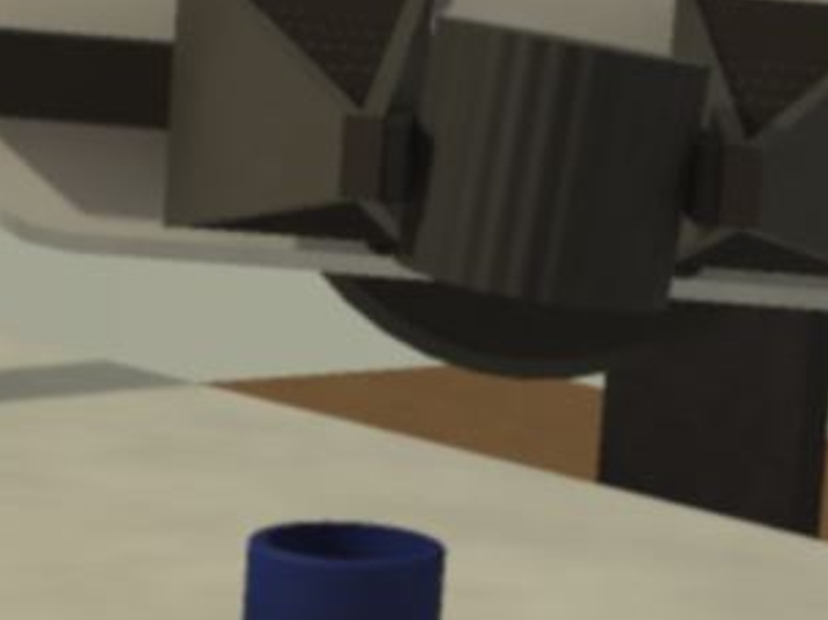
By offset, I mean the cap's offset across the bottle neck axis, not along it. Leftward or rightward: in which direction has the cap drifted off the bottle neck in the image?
Rightward
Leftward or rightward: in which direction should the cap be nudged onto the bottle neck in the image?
Leftward
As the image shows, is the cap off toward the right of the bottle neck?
Yes
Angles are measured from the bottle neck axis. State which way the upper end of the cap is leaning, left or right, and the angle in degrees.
Right, 6 degrees
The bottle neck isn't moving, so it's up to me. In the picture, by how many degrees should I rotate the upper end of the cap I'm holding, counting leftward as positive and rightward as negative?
6°
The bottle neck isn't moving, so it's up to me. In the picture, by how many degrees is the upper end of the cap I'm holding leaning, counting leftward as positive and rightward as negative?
-6°
